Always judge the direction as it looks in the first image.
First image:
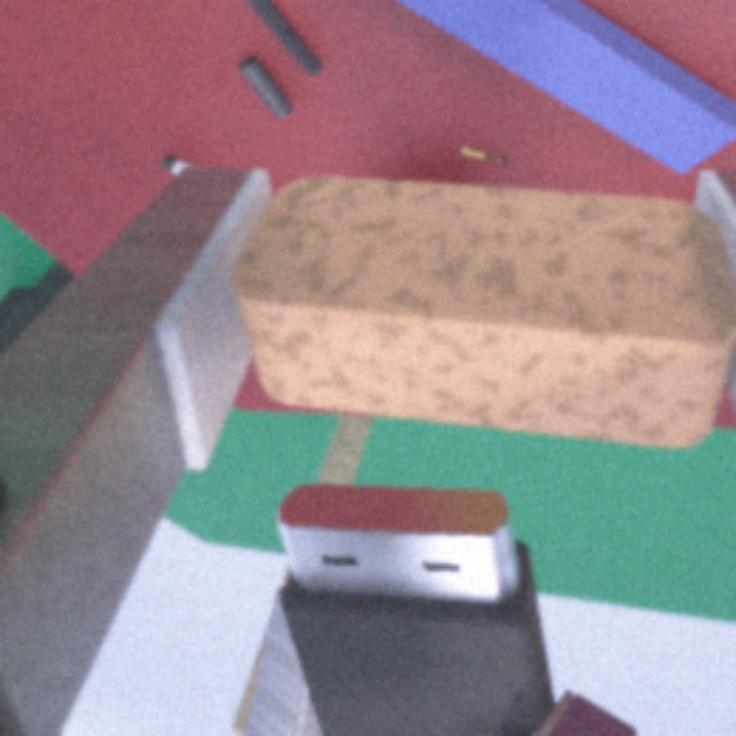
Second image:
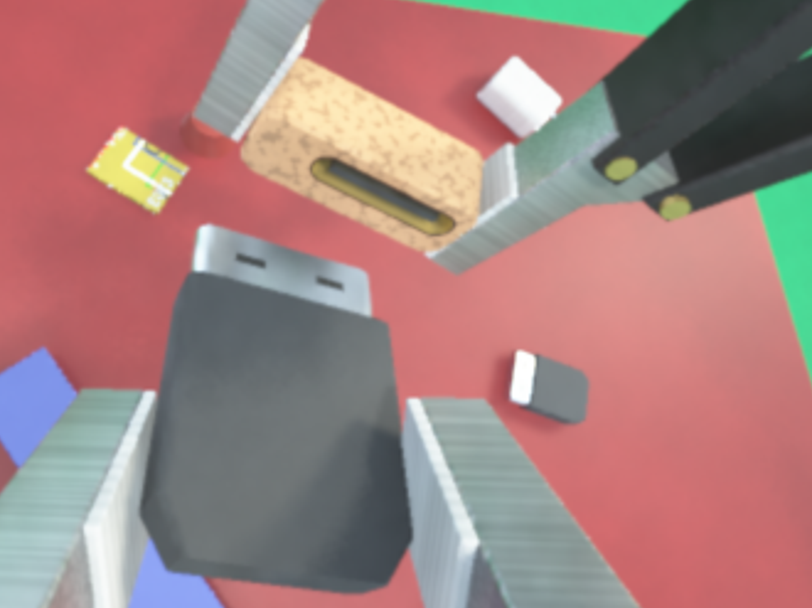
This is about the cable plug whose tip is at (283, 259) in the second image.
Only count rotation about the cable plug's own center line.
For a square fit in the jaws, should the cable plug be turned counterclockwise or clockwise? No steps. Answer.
clockwise
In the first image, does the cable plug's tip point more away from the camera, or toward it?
toward
